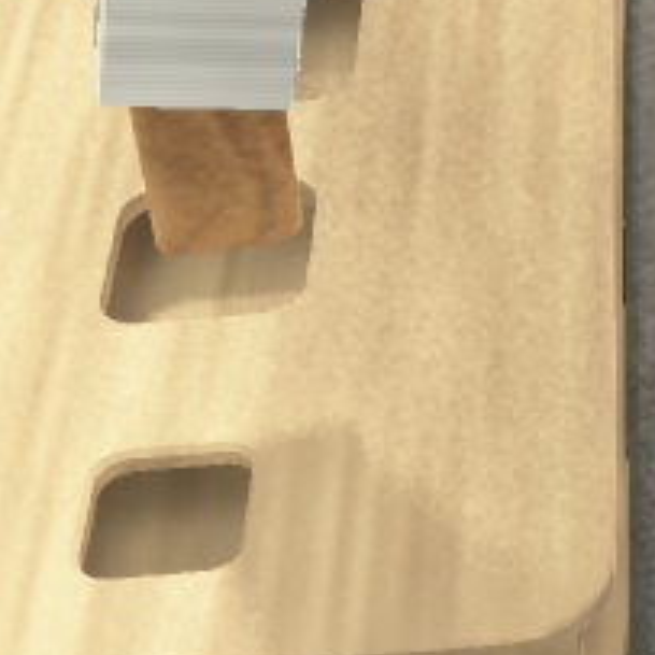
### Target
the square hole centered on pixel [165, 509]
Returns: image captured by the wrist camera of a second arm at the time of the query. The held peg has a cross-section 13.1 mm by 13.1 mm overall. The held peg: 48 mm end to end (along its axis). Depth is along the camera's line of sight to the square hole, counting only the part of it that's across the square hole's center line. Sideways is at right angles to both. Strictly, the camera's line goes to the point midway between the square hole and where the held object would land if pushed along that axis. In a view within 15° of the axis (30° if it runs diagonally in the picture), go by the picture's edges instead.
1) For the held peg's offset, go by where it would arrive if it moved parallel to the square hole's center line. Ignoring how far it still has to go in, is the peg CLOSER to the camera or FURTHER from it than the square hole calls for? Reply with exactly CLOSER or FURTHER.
FURTHER
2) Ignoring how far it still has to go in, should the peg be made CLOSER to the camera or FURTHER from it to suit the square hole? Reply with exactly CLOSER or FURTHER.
CLOSER
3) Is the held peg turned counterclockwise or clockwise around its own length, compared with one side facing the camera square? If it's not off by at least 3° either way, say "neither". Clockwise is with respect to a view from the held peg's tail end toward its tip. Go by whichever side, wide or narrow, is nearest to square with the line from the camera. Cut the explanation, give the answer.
neither
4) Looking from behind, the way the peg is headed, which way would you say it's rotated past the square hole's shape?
Counterclockwise.
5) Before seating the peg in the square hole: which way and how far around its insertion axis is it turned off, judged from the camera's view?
counterclockwise 11°
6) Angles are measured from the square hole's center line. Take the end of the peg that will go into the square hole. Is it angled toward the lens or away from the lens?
Away from the lens
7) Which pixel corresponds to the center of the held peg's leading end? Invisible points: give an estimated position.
(225, 199)
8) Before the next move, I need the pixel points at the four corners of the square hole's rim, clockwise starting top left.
(96, 456), (254, 443), (236, 563), (71, 577)
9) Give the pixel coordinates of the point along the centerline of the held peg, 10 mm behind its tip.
(211, 121)
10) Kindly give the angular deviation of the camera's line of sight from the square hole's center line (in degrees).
45°
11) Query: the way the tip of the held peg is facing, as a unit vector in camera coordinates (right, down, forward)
[-0.06, 0.71, 0.71]
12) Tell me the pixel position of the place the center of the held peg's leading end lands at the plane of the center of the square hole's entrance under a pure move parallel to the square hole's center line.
(272, 373)
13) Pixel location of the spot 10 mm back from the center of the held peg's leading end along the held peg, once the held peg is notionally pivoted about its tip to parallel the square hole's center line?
(203, 116)
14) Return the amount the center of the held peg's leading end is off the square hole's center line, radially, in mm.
19 mm
